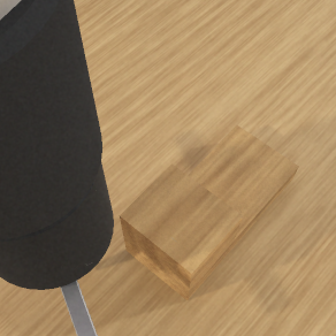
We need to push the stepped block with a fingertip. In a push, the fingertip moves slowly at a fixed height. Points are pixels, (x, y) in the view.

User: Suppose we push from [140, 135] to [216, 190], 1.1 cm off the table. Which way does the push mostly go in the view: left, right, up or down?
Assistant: right

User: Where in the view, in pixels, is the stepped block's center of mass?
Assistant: [200, 216]

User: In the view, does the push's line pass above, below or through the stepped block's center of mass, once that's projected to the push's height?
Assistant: Above it

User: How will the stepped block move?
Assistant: It slides, and turns clockwise by about 20° (seen from above).
